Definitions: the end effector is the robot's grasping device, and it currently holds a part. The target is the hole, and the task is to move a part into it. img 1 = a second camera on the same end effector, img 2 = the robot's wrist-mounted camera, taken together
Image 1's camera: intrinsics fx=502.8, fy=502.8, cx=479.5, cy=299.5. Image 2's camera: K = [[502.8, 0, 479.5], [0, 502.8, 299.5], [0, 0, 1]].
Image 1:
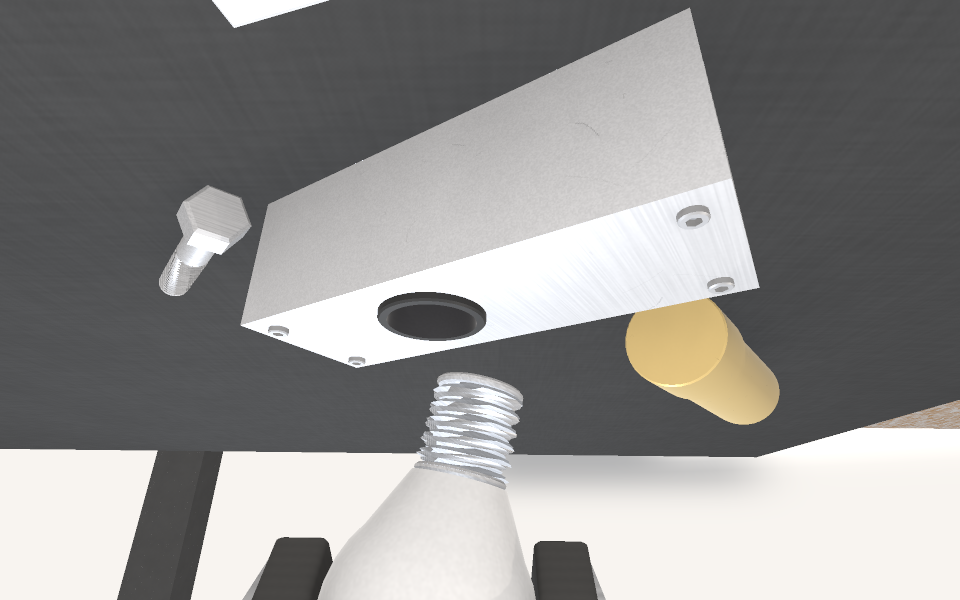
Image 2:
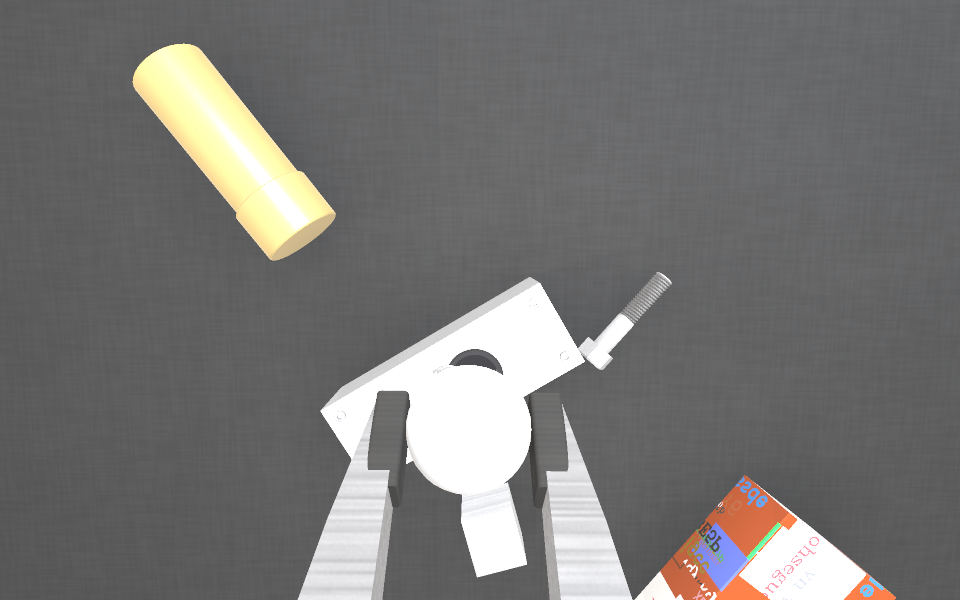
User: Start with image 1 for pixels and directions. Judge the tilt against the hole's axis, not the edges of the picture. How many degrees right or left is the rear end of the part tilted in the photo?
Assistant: 12° left.

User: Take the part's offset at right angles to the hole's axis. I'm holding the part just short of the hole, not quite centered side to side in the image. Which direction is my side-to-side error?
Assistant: Rightward.

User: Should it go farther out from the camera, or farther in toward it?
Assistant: Farther out from the camera, 1 mm.

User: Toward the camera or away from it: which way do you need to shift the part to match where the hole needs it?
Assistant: Away

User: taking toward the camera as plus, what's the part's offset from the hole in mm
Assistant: +1 mm
